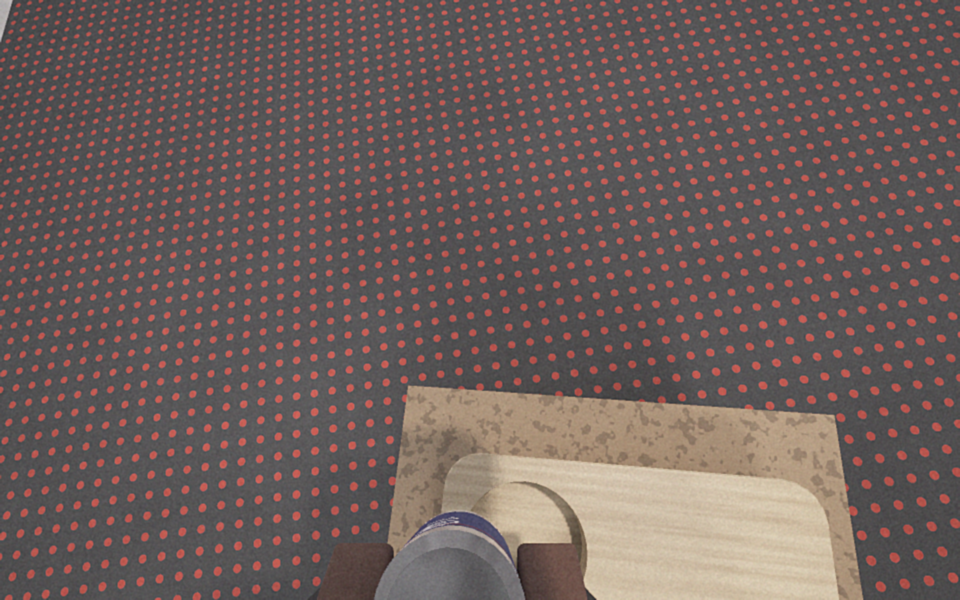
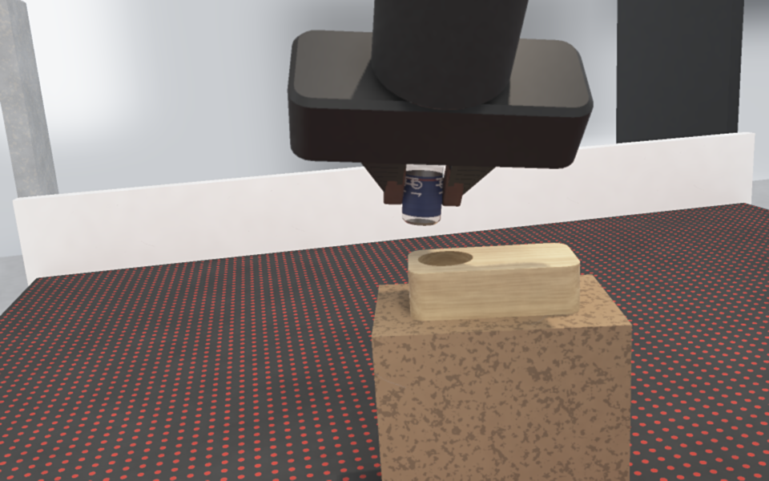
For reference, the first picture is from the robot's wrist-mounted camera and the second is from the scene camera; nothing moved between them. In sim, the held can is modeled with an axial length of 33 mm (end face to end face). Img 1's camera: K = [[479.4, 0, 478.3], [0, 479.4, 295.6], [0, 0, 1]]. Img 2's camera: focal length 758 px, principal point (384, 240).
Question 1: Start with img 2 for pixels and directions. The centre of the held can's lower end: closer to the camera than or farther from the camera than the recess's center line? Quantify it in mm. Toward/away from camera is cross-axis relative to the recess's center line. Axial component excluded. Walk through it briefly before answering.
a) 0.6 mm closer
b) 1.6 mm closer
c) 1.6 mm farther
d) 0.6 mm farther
Leading end at (420, 222), recess at (445, 258)
Gap along the axis ≈ 21.3 mm
Pushed straight in, it lands at (423, 260)
Its miss has a component of 0.8 px closer to the camera
Scale that way ≈ 0.49 px/mm
Offset = 0.8 / 0.49 = 1.6 mm
Answer: b
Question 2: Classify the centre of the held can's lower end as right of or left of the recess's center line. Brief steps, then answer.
Leading end at (420, 222), recess at (445, 258)
Gap along the axis ≈ 21.3 mm
Pushed straight in, it lands at (423, 260)
Its miss has a component of 22.5 px left
Scale that way ≈ 1.83 px/mm
Offset = 22.5 / 1.83 = 12.3 mm
Answer: left
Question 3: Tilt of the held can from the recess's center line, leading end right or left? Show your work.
Leading end at (420, 222)
30 mm back along its center line: (423, 167)
If it were straight, that would be at (417, 167)
The difference has a component of 5.9 px right
At about 1.89 px/mm, that's 5.9 / 1.89 = 3.1 mm
Its back end leans asin(3.1 / 30) = 6° that way, so its leading end points left
Answer: left
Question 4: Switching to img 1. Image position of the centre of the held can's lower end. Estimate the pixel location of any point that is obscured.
(458, 567)
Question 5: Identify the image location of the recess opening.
(522, 549)
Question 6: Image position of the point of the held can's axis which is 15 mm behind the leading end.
(454, 585)
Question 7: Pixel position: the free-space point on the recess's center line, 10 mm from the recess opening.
(522, 556)
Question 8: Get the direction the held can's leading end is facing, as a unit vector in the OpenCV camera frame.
[0.00, 0.33, 0.95]
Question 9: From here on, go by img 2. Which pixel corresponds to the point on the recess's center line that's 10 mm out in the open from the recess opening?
(444, 240)
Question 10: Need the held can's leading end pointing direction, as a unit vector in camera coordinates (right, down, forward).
[-0.04, 0.97, 0.25]
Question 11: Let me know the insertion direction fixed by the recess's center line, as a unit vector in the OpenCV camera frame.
[0.06, 0.97, 0.24]
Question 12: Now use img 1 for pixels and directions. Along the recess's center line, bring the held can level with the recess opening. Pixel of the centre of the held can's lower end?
(471, 549)
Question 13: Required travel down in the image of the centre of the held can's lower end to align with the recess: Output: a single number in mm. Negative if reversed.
-0.4
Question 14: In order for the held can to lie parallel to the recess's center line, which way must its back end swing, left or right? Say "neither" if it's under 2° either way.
left
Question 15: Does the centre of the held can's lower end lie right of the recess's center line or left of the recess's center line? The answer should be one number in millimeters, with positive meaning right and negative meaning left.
-12.4
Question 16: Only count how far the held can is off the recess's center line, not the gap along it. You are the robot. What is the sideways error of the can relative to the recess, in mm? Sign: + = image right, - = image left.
-12.4 mm
